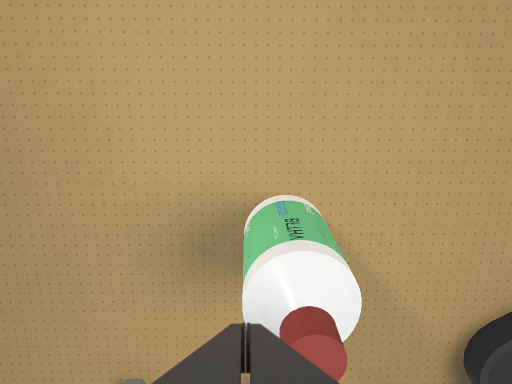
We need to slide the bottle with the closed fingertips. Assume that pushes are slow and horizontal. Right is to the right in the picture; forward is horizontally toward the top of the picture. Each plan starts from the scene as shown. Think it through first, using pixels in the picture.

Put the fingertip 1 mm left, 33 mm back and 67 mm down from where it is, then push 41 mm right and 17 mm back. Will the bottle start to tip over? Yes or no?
Center of mass: [293, 269]
Path: [244, 310] to [329, 340]
The push is 134 mm up, and the edge of the base is 32 mm past the center of mass.
Tipping takes table friction over about 0.2, and most tables have more.
Answer: Yes

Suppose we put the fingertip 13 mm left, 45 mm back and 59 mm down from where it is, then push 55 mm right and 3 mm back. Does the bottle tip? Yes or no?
Center of mass: [293, 269]
Path: [217, 341] to [337, 345]
The push is 142 mm up, and the edge of the base is 32 mm past the center of mass.
Tipping takes table friction over about 0.2, and most tables have more.
Answer: Yes
